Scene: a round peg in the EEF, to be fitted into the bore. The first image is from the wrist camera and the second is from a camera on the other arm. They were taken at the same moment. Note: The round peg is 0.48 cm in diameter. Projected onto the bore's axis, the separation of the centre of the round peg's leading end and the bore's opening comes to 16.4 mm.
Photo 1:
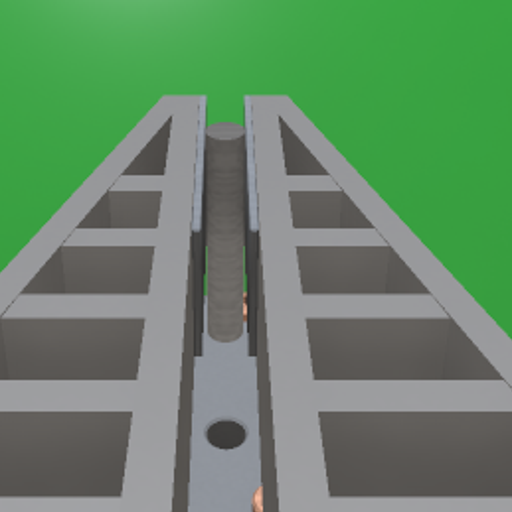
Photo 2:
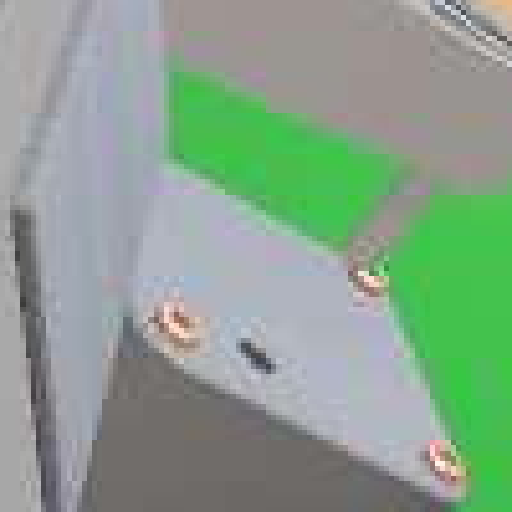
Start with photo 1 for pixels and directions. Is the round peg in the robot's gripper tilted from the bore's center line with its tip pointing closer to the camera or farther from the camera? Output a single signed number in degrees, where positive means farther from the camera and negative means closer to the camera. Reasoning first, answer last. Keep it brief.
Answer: Tip at (225, 331)
20 mm back along its center line: (225, 201)
If it were straight, that would be at (225, 201)
The difference has a component of 0.0 px closer to the camera
At about 4.14 px/mm, that's 0.0 / 4.14 = 0.0 mm
Its back end leans asin(0.0 / 20) = 0° that way
Answer: 0
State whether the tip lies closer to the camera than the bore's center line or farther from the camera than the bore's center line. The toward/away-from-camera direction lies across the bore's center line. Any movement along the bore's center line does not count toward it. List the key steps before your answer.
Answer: Photo 1: tip at (225, 331), bore at (226, 432)
Photo 2: tip at (353, 259), bore at (257, 355)
Let g be the gap along the axis, d the offset away from photo 1's camera, and s the offset to the right in photo 1
s ≈ -0.1 mm
In photo 1 it looks 12.9 mm out along the axis: 0.71 g + 0.7 d = 12.9
In photo 2 it looks 1.4 mm across the axis (right is positive): 0.9 d + 0.44 s = 1.4
Solving: g = 16.6 mm, d = 1.6 mm
Answer: farther
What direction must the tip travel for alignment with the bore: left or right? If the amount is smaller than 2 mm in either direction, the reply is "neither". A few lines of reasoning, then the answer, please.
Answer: Tip at (225, 331), bore at (226, 432)
Gap along the axis ≈ 16.4 mm
Pushed straight in, it lands at (225, 424)
Its miss has a component of 1.0 px left
Scale that way ≈ 7.15 px/mm
Offset = 1.0 / 7.15 = 0.1 mm
Answer: neither
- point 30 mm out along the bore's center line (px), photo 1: (226, 252)
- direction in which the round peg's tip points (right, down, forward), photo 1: [0.00, 0.90, 0.44]
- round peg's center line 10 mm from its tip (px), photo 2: (405, 196)
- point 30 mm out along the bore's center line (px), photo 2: (413, 167)
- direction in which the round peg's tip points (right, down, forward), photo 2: [-0.63, 0.76, 0.18]
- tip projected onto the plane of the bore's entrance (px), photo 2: (268, 360)
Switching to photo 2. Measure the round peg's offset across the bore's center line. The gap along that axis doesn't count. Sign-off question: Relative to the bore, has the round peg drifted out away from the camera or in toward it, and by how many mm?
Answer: Out away from the camera, 0.8 mm
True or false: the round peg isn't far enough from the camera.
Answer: False
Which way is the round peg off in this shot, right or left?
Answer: It's off to the right.
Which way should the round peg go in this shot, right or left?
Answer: It should go left.
